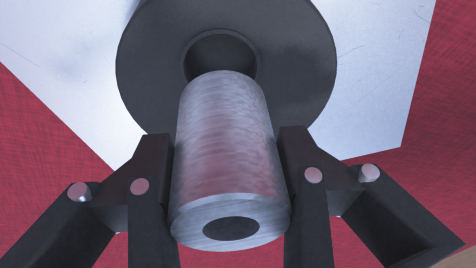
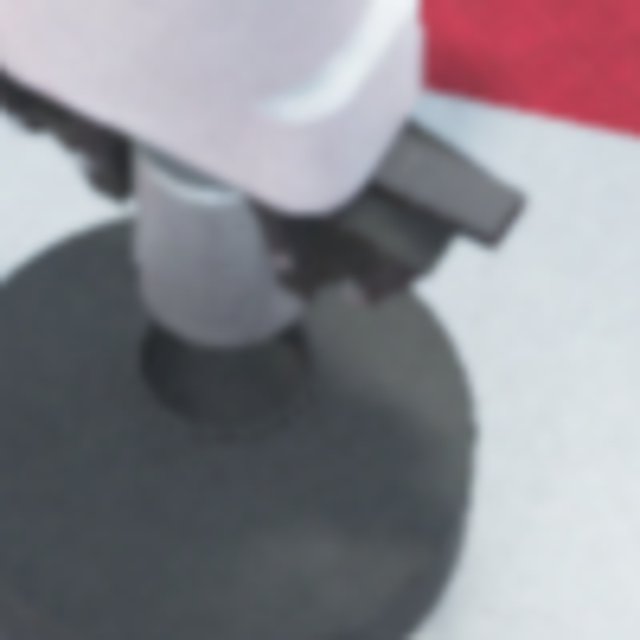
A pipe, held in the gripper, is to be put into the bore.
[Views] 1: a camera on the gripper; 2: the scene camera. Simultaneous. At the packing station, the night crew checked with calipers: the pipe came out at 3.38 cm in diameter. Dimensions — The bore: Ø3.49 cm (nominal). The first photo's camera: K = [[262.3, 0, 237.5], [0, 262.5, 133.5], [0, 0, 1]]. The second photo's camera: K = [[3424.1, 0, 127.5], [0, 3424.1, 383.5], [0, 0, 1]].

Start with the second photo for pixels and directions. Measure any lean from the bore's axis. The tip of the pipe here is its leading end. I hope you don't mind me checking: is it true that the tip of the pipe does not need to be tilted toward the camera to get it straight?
No
